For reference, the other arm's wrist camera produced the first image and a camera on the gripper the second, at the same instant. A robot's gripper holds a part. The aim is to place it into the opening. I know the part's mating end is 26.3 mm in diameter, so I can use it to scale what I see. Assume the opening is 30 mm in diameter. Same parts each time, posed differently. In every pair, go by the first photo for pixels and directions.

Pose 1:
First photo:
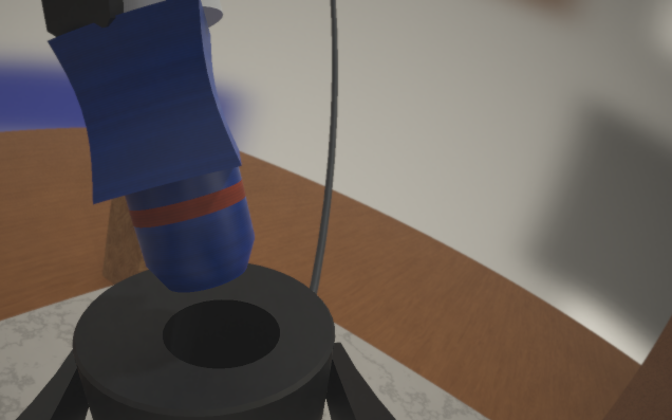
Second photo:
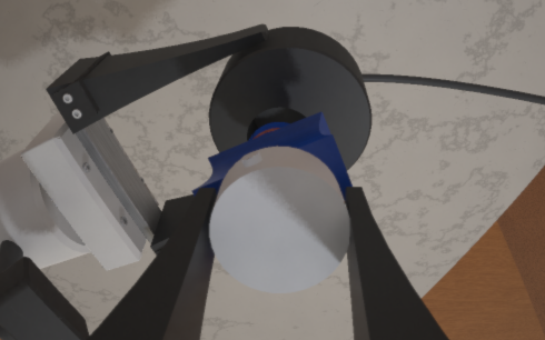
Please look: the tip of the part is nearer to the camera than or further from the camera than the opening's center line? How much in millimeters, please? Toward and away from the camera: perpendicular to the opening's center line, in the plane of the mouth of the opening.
further, 1.3 mm
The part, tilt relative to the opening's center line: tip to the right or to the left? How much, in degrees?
right, 12°
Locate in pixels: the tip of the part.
(206, 274)
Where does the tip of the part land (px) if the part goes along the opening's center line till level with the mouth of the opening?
(209, 328)

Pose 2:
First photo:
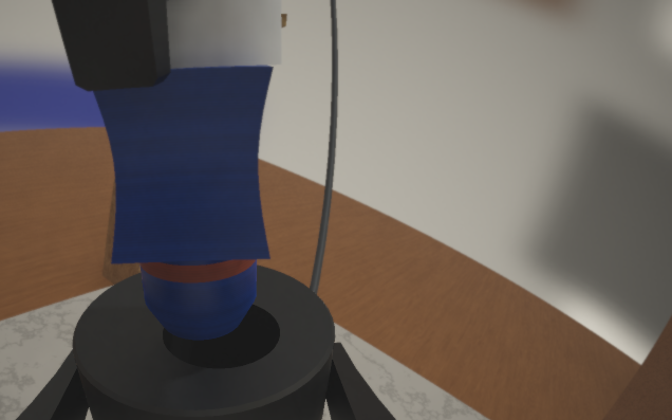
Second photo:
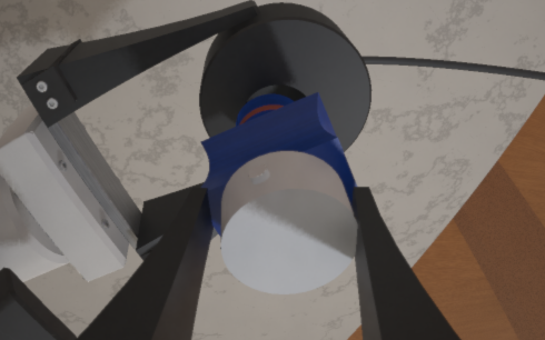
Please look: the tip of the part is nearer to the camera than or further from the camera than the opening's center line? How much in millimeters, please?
nearer, 2.1 mm
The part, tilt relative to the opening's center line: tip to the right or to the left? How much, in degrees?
0°
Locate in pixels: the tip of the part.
(201, 315)
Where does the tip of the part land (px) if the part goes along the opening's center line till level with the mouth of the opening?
(203, 336)

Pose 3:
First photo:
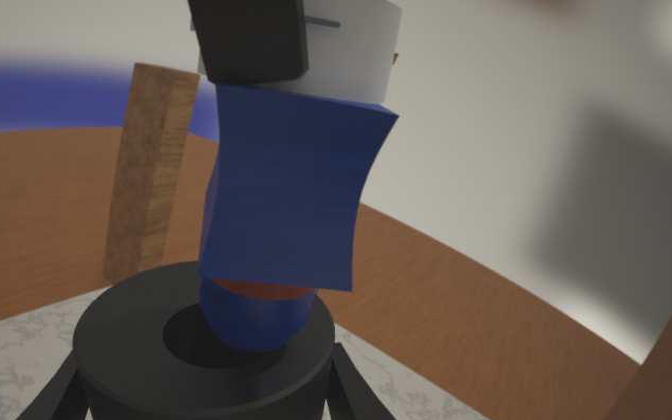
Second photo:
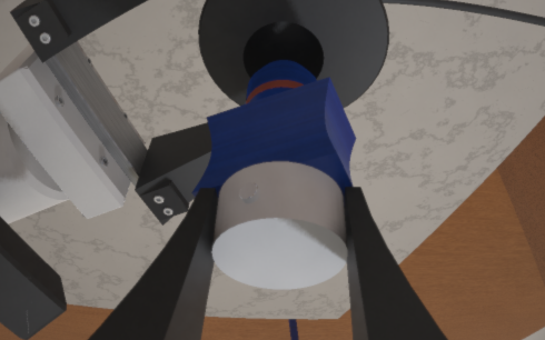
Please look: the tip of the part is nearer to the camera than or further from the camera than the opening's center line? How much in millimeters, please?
nearer, 2.8 mm
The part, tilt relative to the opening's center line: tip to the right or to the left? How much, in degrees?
left, 8°
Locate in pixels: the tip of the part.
(250, 325)
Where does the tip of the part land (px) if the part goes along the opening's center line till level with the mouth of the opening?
(250, 336)

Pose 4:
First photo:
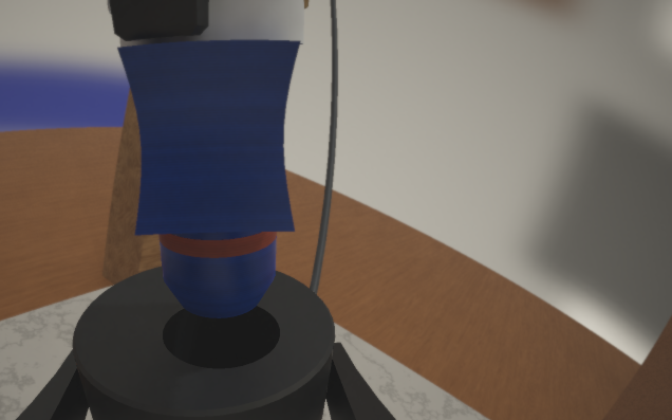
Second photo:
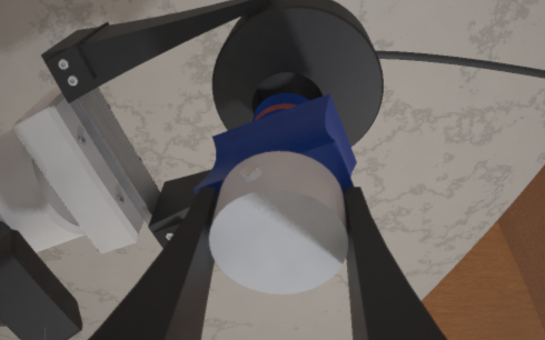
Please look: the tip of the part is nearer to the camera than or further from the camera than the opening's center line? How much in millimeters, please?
0.0 mm
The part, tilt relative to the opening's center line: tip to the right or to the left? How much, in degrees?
0°
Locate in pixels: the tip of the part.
(219, 295)
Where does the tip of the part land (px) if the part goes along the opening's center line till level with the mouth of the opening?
(221, 330)

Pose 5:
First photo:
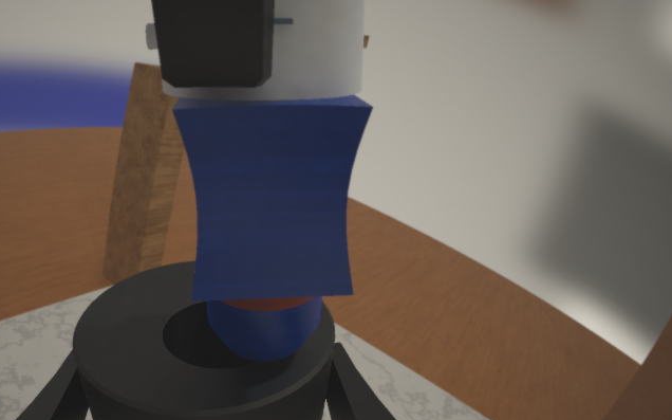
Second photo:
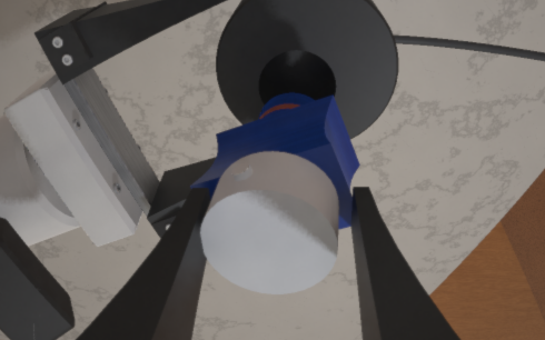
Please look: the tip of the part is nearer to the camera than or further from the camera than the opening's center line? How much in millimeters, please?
nearer, 4.9 mm
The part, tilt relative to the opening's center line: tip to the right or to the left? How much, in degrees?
right, 1°
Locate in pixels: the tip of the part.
(263, 333)
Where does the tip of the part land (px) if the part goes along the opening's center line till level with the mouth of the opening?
(263, 341)
